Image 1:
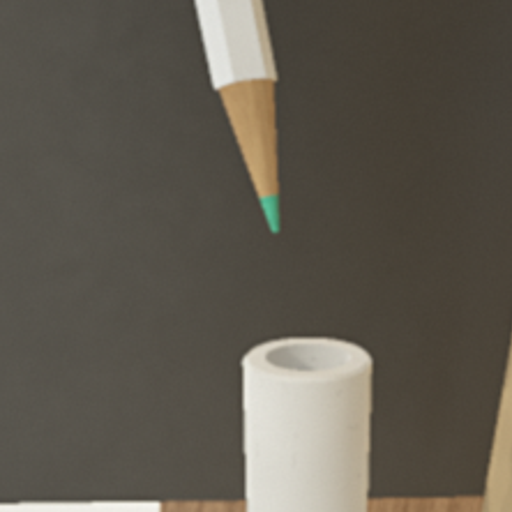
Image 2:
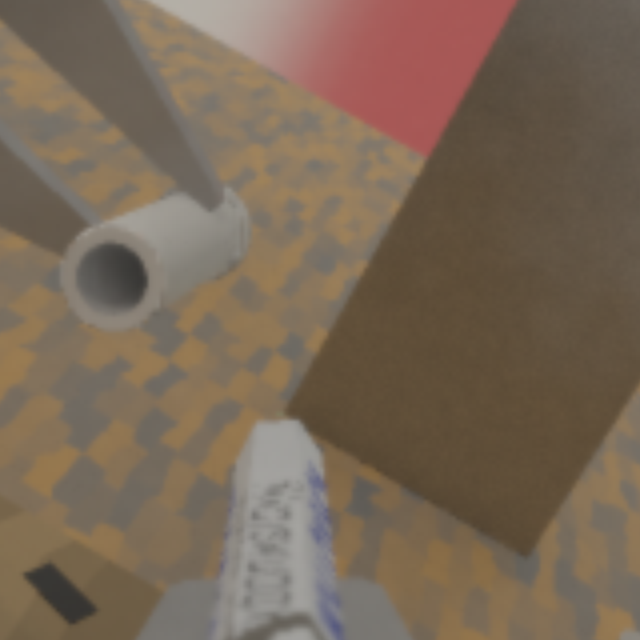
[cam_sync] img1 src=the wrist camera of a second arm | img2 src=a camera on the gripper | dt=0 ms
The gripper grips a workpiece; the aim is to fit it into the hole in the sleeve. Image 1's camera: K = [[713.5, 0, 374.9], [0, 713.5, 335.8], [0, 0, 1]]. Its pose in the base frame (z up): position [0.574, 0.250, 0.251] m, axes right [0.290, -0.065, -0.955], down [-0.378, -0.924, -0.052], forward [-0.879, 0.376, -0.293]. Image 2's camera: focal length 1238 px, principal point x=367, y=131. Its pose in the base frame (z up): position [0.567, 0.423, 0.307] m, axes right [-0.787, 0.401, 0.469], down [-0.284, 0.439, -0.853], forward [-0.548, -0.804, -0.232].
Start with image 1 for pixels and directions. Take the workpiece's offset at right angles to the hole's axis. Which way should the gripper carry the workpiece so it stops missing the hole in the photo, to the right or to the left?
It should carry it to the right.

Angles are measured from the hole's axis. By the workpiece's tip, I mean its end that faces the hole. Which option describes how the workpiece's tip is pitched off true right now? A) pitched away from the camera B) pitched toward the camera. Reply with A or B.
B

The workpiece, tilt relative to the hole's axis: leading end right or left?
right

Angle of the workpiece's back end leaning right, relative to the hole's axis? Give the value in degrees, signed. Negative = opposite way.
-11

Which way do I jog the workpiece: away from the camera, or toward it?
toward

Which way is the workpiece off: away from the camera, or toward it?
away
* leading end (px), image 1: x=276, y=231
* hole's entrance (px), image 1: x=307, y=356
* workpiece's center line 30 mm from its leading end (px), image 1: x=234, y=26
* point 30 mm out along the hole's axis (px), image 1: x=308, y=93
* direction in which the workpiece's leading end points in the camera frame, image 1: [0.17, 0.96, 0.21]
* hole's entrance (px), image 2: x=111, y=279
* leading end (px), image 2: x=280, y=415
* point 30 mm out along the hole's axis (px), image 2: x=22, y=328
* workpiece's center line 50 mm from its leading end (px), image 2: x=277, y=536
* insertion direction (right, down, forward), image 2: [0.14, -0.07, 0.99]
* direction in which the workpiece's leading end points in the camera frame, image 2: [-0.07, 0.02, 1.00]
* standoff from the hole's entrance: 10.4 mm
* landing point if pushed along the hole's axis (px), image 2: x=295, y=393
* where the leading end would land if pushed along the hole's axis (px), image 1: x=276, y=296
